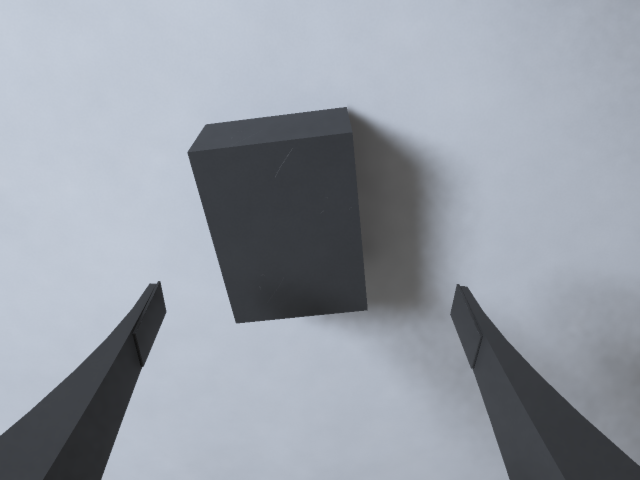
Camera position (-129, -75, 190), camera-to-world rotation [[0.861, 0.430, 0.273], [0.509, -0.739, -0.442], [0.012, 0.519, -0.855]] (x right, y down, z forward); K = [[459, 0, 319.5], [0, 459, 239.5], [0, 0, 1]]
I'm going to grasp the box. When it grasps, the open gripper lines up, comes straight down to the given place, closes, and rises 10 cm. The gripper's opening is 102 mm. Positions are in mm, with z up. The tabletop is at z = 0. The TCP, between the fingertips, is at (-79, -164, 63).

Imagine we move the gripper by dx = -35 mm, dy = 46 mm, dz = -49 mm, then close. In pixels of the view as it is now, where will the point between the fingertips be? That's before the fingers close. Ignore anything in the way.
(291, 96)

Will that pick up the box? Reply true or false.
false
